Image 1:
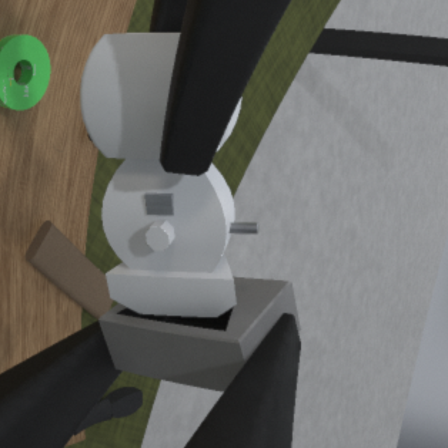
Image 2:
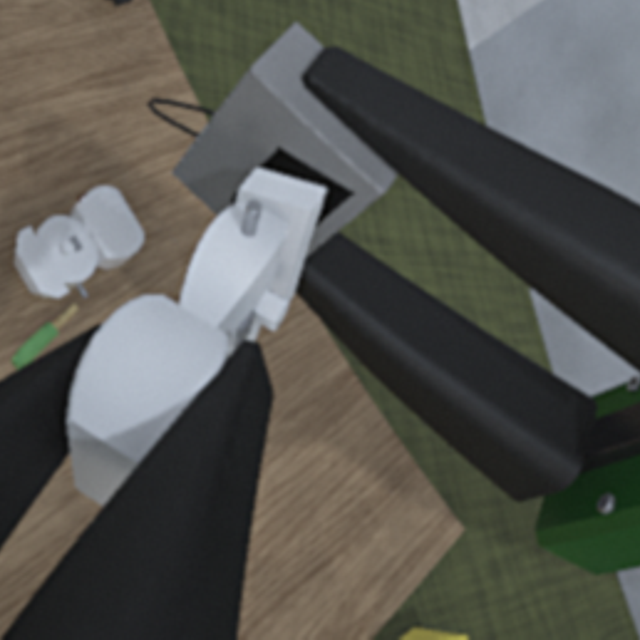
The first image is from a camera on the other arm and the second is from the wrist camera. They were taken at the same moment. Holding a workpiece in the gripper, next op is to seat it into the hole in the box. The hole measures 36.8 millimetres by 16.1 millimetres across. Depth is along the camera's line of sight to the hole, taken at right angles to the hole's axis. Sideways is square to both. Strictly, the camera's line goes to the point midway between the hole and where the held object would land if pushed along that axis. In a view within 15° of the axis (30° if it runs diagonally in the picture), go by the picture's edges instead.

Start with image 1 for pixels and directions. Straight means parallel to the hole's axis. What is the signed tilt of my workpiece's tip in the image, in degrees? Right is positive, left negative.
-5°
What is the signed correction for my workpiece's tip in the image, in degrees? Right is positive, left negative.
5°
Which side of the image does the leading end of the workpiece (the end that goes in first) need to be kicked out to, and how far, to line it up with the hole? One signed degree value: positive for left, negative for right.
-5°
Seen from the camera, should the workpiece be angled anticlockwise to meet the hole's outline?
No
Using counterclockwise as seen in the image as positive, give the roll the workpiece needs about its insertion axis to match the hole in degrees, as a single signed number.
-19
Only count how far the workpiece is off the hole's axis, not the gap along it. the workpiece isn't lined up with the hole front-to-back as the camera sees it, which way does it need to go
back, away from the camera
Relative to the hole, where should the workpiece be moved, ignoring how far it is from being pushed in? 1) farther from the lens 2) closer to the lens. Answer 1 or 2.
1
